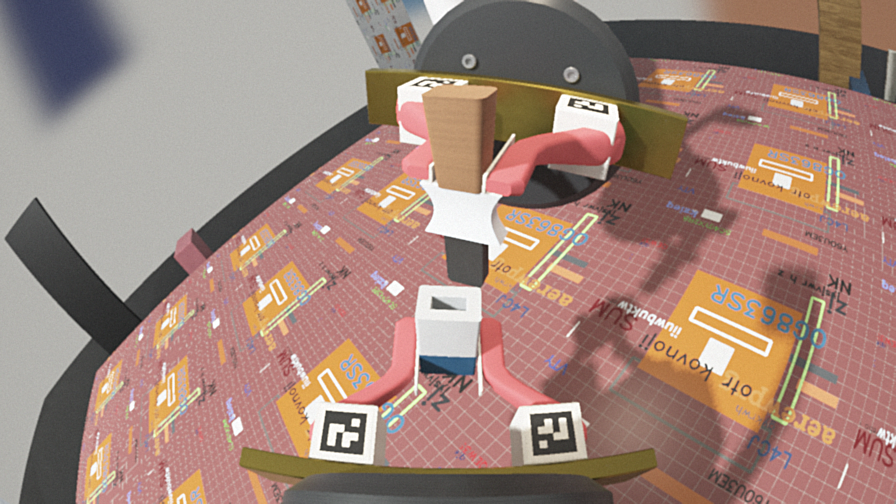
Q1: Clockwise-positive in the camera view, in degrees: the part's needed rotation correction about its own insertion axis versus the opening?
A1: -21°
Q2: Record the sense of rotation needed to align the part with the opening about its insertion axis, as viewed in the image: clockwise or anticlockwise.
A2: anticlockwise
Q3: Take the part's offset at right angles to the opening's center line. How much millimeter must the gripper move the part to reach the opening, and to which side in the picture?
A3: 5.1 mm to the left
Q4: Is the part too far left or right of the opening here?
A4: right
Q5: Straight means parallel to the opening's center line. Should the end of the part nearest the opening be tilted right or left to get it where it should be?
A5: left
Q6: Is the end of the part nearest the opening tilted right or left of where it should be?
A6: right
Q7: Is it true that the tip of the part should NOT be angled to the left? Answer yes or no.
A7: no
